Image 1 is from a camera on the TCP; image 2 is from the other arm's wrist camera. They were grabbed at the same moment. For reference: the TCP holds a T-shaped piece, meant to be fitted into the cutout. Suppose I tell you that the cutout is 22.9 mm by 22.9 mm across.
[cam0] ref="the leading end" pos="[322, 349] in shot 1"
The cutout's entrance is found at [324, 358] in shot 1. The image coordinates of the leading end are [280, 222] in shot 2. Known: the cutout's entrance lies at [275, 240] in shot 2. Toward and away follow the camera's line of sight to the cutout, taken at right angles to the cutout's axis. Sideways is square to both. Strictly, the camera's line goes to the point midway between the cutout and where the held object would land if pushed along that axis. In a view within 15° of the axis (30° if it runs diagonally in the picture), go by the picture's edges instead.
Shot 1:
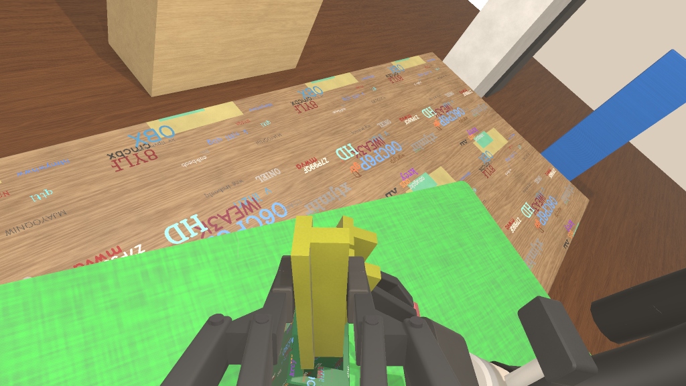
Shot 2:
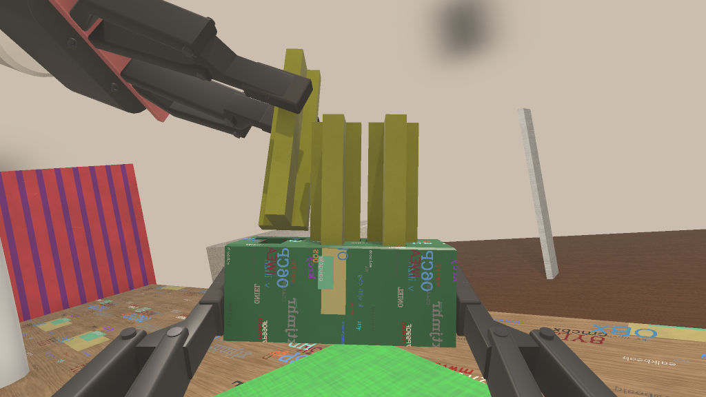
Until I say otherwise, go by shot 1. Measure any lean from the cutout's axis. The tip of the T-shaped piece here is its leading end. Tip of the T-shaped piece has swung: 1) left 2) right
2

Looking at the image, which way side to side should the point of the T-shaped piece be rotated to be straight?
Left
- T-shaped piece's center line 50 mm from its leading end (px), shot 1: [322, 294]
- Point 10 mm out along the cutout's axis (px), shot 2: [276, 217]
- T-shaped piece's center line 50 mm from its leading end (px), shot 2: [291, 126]
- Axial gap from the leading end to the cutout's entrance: 7.5 mm
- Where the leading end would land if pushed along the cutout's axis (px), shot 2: [279, 239]
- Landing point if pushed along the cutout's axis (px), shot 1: [317, 355]

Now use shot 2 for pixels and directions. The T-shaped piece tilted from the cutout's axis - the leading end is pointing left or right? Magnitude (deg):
Left, 5.4°

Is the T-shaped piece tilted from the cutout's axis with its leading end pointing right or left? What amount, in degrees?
Left, 5.4°
